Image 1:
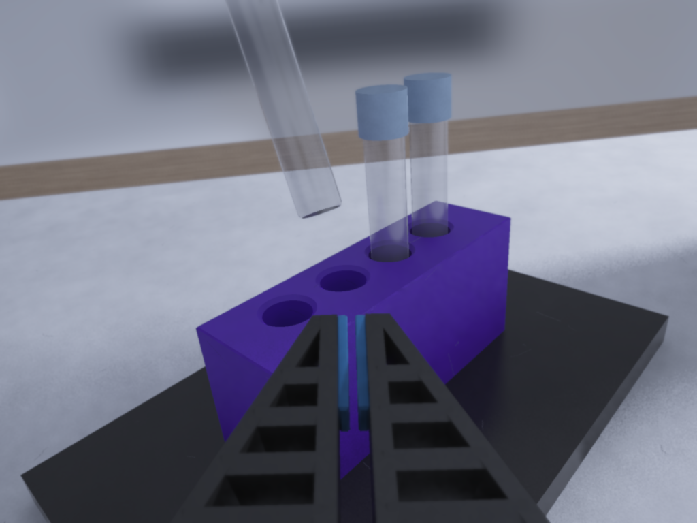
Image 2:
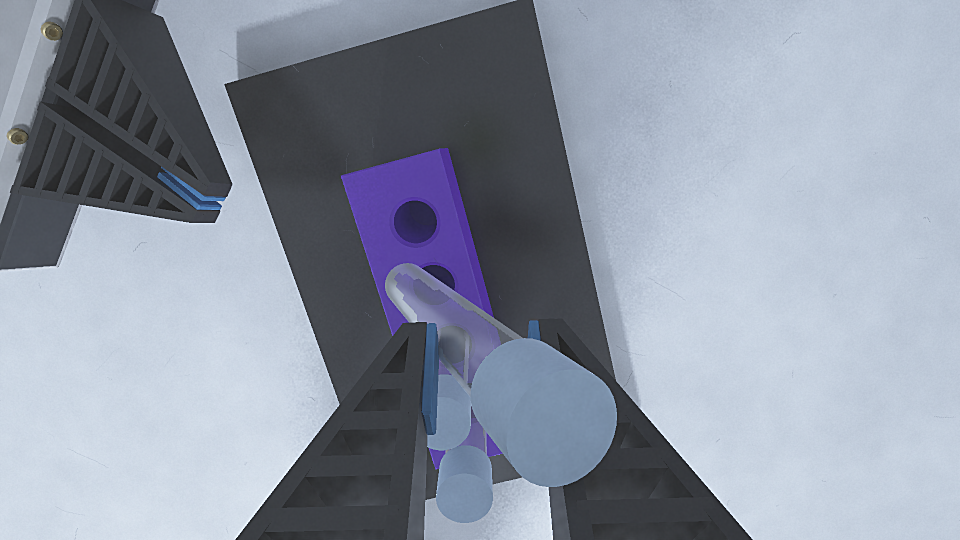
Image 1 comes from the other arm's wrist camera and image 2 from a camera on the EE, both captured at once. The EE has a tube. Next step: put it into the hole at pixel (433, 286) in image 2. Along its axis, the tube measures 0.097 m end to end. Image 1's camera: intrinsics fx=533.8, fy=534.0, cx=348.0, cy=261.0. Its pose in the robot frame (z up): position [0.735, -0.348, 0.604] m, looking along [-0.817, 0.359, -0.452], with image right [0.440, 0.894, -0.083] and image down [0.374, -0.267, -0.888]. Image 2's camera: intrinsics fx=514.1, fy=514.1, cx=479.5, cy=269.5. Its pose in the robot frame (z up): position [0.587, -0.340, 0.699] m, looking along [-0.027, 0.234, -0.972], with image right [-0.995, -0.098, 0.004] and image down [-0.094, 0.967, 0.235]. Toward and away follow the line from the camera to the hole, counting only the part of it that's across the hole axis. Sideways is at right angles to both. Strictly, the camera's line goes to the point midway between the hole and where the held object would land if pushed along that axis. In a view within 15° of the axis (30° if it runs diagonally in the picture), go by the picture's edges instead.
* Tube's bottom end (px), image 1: (321, 211)
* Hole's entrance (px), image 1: (342, 277)
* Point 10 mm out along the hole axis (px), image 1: (340, 249)
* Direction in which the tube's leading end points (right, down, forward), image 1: [0.31, 0.93, 0.19]
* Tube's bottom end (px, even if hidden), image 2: (406, 284)
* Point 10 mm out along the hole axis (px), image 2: (431, 294)
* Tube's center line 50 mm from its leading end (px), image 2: (454, 328)
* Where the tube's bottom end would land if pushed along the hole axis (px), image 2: (416, 264)
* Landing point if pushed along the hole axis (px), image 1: (330, 293)

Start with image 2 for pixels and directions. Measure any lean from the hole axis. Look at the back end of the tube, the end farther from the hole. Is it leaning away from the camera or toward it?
Toward it

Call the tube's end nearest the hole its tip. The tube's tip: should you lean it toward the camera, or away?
toward

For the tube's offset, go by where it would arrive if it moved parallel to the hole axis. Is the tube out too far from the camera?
No

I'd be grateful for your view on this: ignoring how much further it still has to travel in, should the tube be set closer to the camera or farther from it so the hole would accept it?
farther

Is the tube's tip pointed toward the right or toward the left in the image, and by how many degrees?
Toward the left, 16°

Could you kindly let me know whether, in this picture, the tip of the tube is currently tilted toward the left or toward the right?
The tip is tilted toward the left.

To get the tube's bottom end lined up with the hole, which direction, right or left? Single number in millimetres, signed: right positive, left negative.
8.5

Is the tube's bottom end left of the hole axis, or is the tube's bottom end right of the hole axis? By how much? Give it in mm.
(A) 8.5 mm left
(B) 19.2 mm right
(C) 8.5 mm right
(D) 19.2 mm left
A
